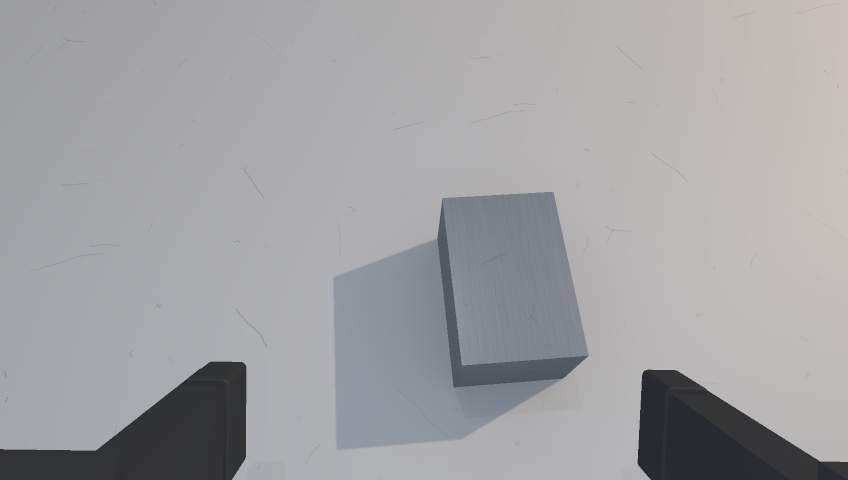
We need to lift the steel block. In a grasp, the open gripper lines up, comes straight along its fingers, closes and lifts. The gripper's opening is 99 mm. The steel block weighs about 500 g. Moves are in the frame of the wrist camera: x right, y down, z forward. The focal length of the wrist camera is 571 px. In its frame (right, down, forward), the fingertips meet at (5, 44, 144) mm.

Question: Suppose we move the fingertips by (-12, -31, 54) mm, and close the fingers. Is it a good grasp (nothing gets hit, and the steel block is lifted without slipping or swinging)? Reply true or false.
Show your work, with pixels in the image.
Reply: Open fingertips: (260, 275) and (546, 281)
Their height above the table: 11 mm
Way in: a finger hits the steel block at (584, 335).
Answer: false
